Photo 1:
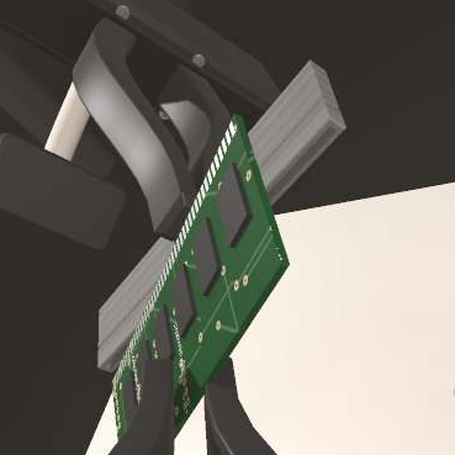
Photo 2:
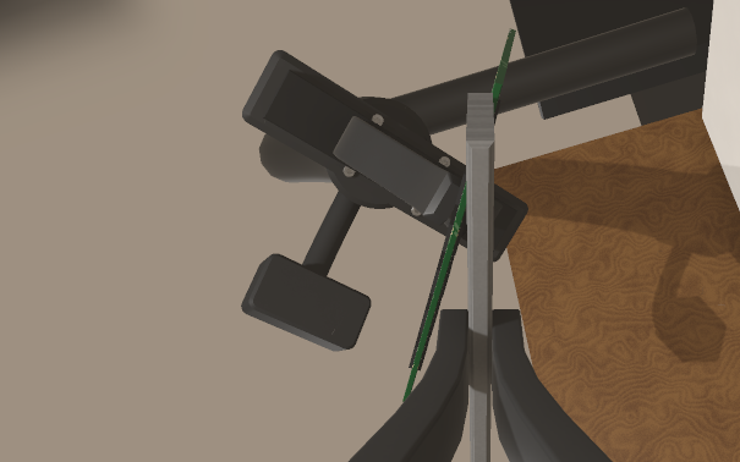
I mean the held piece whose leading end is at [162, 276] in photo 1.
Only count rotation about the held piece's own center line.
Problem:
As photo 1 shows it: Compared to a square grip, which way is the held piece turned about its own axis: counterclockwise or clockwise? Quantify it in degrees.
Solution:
Clockwise, 21°
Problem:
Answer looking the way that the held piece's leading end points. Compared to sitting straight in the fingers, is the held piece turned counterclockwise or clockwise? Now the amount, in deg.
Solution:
Clockwise, 21°
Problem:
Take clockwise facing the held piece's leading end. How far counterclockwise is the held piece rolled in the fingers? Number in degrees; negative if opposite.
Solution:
21
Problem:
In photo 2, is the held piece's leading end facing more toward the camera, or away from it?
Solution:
Toward
